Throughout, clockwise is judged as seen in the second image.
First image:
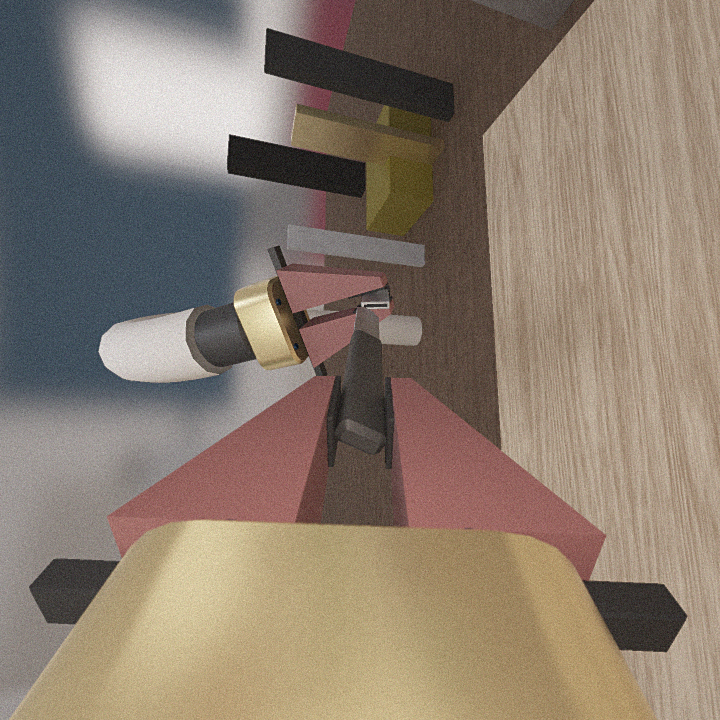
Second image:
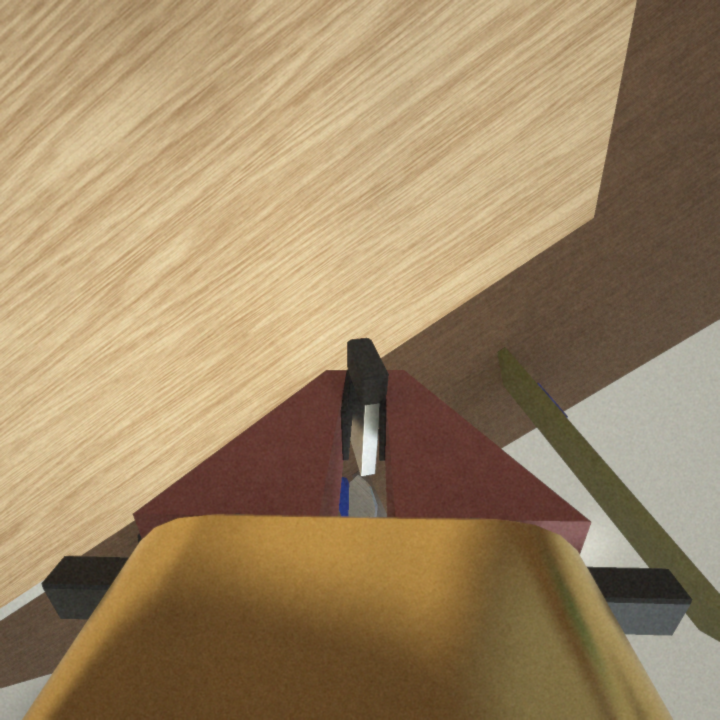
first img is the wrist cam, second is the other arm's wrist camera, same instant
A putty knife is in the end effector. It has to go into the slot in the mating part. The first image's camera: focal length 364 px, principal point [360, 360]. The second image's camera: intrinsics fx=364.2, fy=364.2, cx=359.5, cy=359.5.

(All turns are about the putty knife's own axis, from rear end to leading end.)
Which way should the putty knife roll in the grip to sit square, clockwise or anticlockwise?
clockwise

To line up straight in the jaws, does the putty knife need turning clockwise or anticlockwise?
clockwise

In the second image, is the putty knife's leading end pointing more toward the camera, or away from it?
toward
